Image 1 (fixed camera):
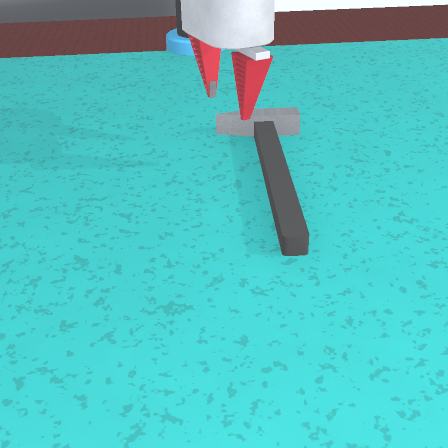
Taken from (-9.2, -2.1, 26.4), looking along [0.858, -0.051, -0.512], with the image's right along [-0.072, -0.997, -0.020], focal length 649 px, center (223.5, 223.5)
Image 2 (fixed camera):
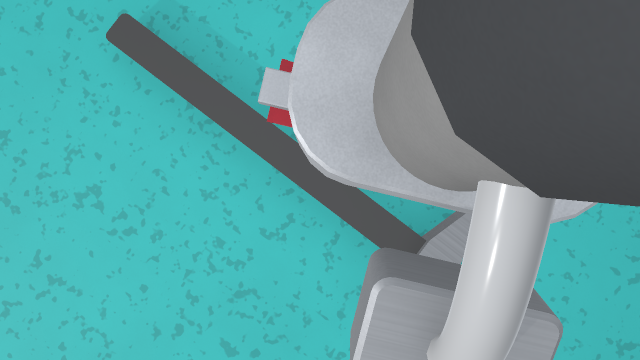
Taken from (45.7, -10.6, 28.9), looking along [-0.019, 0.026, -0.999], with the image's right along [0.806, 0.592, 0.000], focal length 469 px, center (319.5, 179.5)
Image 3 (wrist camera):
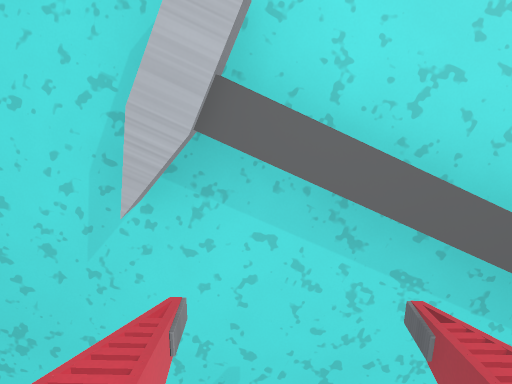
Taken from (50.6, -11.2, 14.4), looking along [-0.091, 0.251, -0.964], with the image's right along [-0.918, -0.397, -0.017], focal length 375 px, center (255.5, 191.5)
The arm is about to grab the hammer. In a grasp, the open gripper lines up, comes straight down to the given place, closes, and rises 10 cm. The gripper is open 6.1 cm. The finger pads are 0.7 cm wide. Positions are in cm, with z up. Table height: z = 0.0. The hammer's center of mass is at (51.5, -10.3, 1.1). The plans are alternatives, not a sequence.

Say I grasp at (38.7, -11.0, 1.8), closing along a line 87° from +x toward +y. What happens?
The fingers miss it, and close on air.

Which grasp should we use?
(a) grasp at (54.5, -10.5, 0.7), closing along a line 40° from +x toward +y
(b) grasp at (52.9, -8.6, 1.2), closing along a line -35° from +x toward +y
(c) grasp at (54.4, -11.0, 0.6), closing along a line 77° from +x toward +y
(b)

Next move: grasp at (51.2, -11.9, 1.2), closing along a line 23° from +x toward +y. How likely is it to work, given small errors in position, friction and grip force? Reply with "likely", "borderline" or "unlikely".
unlikely

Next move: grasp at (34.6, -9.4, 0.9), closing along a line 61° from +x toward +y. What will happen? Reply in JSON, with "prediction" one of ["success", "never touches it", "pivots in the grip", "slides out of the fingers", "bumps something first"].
{"prediction": "pivots in the grip"}
